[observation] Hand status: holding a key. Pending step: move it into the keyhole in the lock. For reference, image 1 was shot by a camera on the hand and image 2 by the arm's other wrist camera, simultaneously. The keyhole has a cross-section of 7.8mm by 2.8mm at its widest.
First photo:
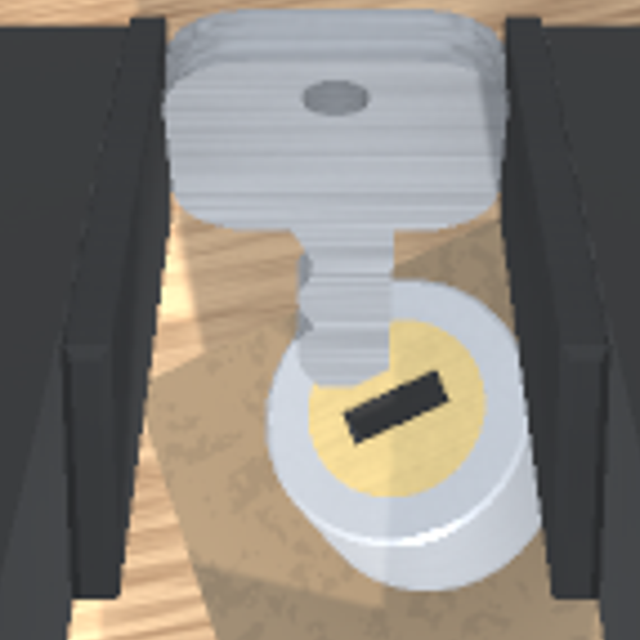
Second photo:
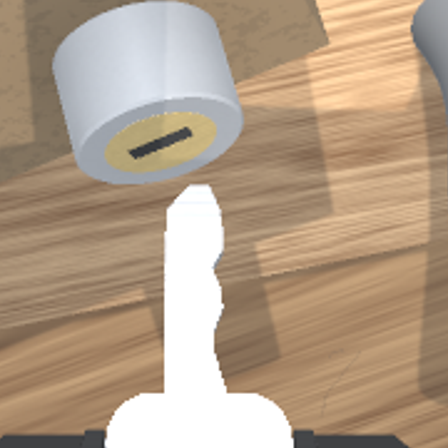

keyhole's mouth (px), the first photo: [395, 407]
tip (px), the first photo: [335, 371]
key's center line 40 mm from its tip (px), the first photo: [335, 78]
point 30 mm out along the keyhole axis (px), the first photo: [290, 255]
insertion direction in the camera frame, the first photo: [0.25, 0.52, 0.82]
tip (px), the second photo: [199, 189]
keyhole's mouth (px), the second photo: [160, 143]
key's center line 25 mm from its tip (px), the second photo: [199, 400]
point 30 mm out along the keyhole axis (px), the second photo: [225, 380]
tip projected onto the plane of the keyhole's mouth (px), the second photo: [185, 140]
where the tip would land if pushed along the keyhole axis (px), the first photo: [357, 400]

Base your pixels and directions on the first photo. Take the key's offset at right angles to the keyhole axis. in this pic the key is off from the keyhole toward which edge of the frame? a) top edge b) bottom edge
a

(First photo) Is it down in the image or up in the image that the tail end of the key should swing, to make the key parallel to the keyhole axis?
down

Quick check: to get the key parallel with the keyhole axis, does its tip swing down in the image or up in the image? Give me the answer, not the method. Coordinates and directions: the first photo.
up

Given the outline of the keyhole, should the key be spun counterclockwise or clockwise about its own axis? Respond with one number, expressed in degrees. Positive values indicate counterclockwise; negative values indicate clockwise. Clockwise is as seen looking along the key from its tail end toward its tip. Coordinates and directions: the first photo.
20

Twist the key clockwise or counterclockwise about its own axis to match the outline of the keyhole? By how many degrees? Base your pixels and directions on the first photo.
counterclockwise, 20°

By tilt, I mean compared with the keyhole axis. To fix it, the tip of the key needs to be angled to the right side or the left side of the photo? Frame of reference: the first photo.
It needs to be angled to the right side.

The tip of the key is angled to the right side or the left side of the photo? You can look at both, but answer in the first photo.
It is angled to the left side.

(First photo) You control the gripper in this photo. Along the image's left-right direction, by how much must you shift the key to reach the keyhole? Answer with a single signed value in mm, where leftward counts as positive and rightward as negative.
-2.9 mm

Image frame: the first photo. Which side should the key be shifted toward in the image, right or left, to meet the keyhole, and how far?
Right, 2.9 mm
